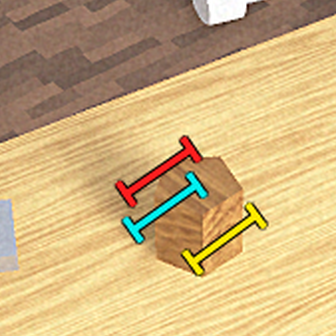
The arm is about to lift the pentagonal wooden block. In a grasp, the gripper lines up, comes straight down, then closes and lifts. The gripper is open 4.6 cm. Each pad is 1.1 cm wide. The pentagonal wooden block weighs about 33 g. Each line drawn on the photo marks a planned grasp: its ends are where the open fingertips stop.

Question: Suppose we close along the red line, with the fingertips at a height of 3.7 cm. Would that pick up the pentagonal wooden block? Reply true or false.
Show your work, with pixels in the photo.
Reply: Open fingertips: (126, 193) and (190, 149)
Way in: clear.
The fingers overlap it by 0.6 cm from their tips.
They meet a corner or a slope.
That's too steep for friction to hold.
Answer: false
